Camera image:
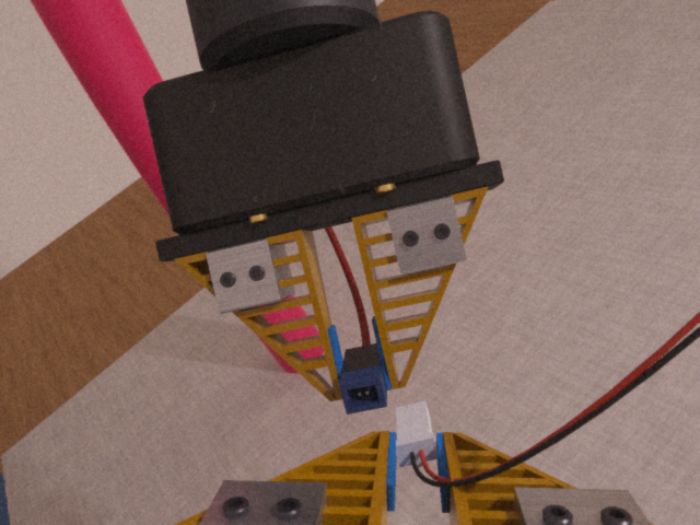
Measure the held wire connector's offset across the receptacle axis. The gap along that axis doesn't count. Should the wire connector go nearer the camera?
No

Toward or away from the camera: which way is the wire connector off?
Toward the camera

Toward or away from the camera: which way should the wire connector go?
Away from the camera

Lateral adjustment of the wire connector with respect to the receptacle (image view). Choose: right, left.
Left

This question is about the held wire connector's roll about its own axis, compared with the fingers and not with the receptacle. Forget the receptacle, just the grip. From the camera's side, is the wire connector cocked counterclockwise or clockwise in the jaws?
counterclockwise

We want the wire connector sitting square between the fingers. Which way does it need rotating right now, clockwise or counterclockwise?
It needs rotating clockwise, by 14.2°.
